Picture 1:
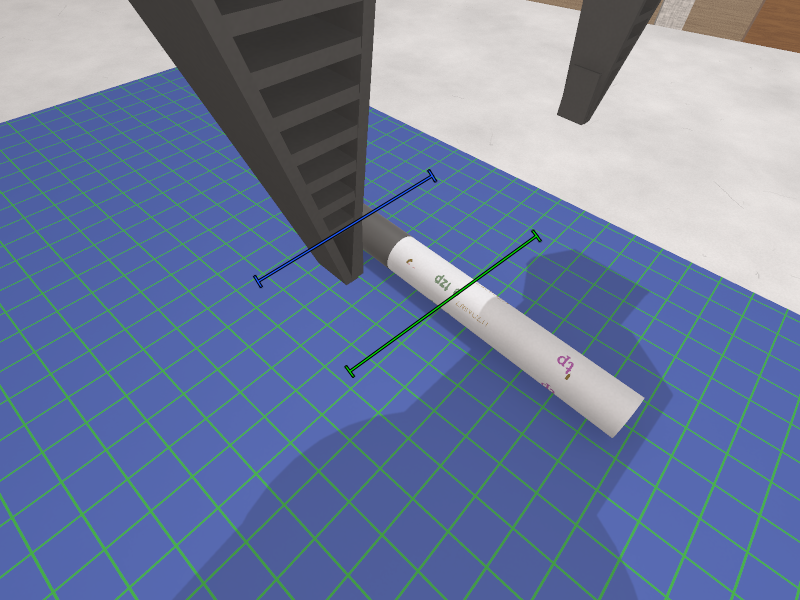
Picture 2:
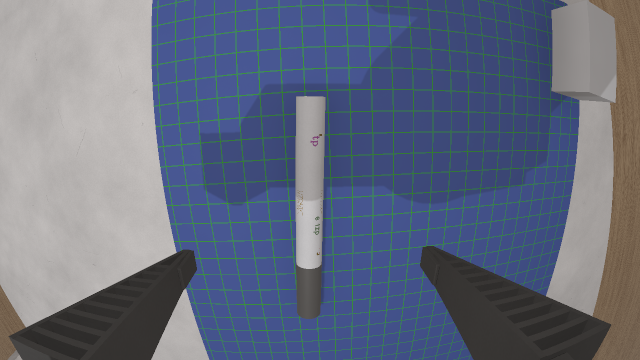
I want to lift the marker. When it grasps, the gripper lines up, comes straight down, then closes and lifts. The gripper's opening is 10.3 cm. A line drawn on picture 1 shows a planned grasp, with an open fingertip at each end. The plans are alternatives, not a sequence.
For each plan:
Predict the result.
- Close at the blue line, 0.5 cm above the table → It's held firmly, and lifts cleanly.
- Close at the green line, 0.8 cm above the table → It's held firmly, and lifts cleanly.
